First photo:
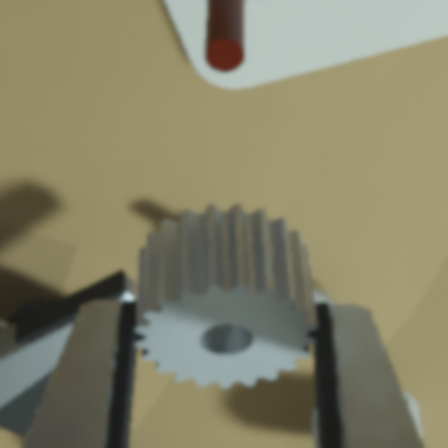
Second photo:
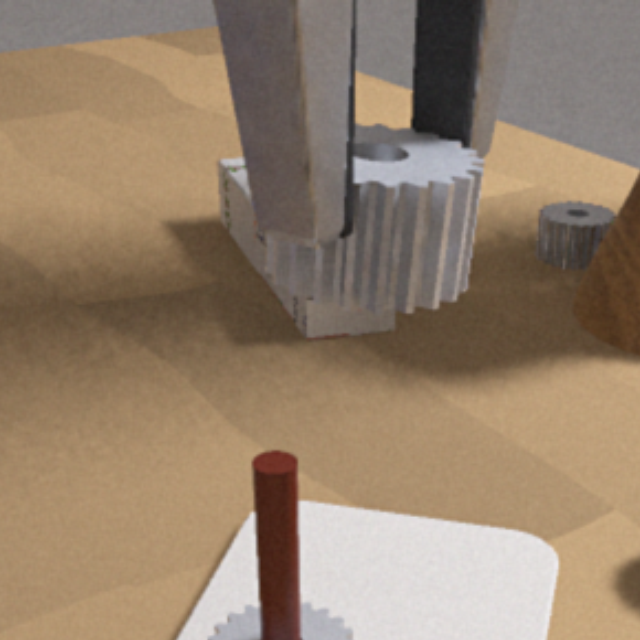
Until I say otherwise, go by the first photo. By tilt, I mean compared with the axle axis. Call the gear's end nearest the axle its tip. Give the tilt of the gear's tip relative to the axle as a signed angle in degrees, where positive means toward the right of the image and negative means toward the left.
-2.3°

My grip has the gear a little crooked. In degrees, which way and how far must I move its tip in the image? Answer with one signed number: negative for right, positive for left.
-2.3°

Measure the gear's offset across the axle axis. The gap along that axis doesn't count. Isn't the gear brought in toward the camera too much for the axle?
No

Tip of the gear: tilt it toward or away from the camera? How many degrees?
Away, 3.0°

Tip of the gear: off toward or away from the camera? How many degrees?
Toward, 3.0°
